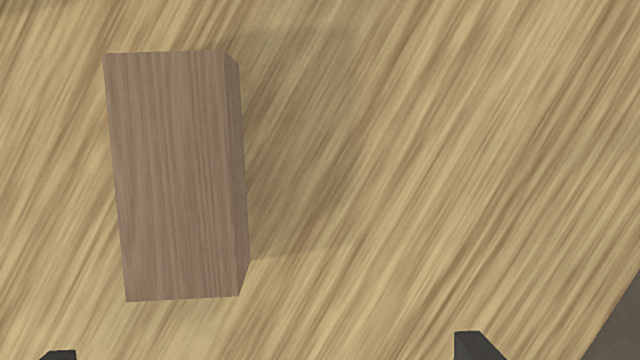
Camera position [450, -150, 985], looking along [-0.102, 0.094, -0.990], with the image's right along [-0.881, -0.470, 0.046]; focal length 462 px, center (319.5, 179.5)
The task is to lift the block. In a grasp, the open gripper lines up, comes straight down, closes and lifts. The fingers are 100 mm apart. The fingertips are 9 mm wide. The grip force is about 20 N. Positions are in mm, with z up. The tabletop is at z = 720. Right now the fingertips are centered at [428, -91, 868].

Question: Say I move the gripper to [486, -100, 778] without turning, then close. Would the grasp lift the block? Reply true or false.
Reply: false

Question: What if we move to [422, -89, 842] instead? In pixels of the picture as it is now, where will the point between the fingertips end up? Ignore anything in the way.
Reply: [286, 328]

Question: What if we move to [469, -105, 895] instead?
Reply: [111, 277]
